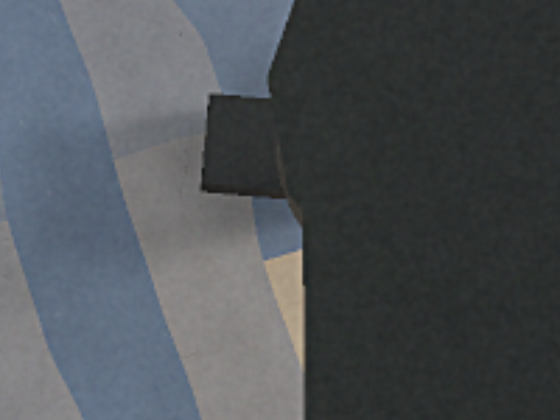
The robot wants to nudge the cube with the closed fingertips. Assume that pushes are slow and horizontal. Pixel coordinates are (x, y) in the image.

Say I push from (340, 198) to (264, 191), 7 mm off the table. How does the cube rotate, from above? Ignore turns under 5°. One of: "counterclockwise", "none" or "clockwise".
clockwise
